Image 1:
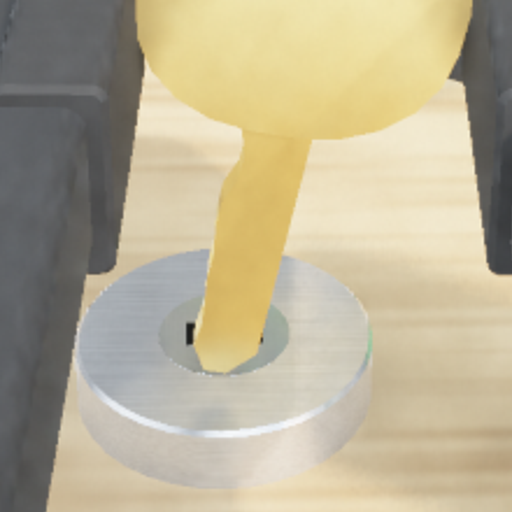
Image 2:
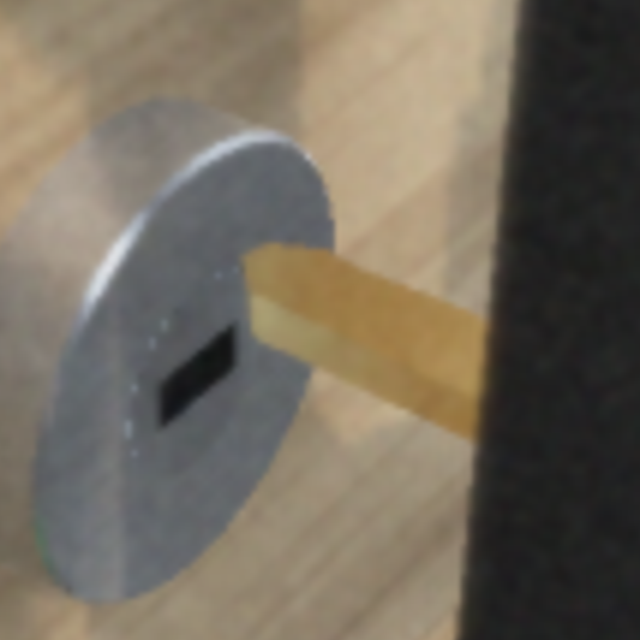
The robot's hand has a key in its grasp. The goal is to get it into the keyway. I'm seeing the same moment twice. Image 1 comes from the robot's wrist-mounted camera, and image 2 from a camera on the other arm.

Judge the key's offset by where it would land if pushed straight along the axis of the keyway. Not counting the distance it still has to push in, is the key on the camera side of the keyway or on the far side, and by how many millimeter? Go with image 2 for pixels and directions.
On the camera side, 5 mm.

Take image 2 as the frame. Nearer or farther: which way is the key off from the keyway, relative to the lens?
Nearer

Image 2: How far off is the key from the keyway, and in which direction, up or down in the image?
7 mm up

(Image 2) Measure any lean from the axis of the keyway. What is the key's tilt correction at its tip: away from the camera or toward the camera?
The tip needs 13° toward the camera.
